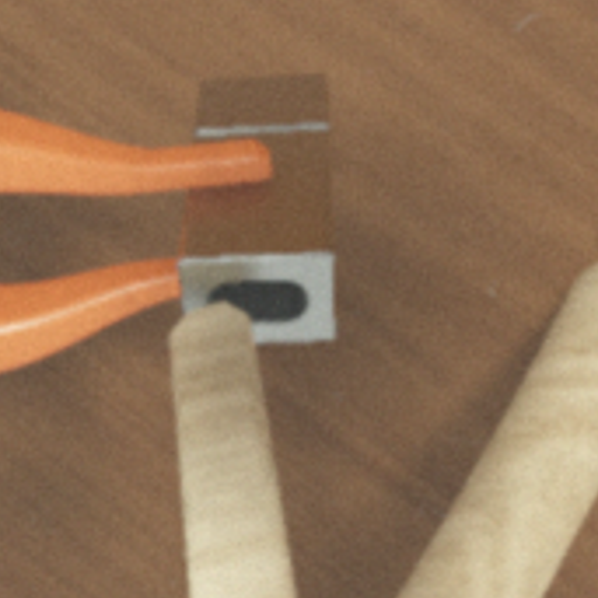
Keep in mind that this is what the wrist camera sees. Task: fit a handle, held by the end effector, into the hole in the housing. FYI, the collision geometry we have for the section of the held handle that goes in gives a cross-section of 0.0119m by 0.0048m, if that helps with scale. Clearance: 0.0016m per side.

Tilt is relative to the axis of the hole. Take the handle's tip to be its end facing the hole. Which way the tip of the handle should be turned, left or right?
It should be turned to the right.
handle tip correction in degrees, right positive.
7.4
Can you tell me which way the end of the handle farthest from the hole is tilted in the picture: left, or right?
Right
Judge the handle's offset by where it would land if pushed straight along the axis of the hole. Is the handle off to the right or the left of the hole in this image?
The left
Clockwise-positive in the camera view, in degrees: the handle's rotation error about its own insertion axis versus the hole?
-11.0°
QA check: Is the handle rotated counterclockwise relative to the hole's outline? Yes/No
Yes
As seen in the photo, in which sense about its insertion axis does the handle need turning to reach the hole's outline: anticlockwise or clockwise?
clockwise
